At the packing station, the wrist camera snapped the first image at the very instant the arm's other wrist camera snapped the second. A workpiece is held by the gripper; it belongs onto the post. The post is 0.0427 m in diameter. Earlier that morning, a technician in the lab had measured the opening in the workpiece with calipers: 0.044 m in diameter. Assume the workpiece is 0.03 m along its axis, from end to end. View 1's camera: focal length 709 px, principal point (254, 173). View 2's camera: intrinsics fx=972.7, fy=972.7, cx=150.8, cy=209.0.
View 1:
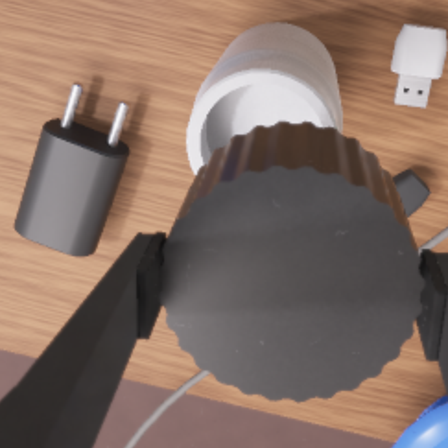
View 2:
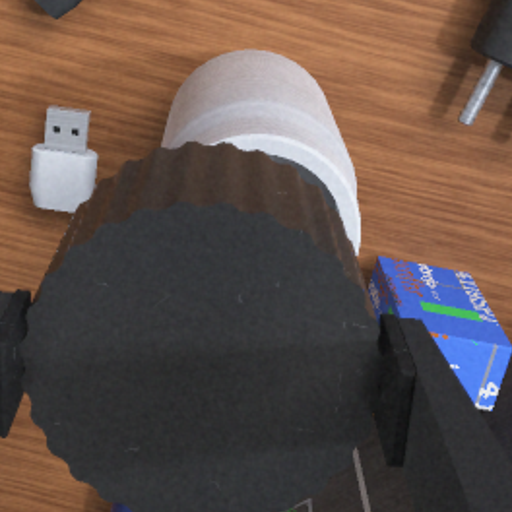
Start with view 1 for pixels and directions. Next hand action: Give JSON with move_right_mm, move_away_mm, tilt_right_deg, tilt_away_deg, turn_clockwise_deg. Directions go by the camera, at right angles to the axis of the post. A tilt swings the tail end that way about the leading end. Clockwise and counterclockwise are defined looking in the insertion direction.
{"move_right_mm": -10.3, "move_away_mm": -5.2, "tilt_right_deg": 0, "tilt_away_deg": 0, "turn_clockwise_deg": 0}
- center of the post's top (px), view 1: (262, 145)
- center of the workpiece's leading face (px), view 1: (292, 226)
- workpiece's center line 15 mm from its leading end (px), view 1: (291, 256)
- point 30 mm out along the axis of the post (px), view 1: (253, 182)
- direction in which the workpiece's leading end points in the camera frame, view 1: [0.07, -0.33, 0.94]
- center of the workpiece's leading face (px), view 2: (205, 286)
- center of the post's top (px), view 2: (256, 235)
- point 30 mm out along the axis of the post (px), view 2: (260, 296)
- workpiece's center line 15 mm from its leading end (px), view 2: (202, 326)
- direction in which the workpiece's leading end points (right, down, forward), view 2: [0.08, -0.32, 0.94]
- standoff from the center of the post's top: 41.0 mm
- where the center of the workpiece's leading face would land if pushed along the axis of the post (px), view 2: (210, 204)
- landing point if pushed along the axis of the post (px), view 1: (296, 168)
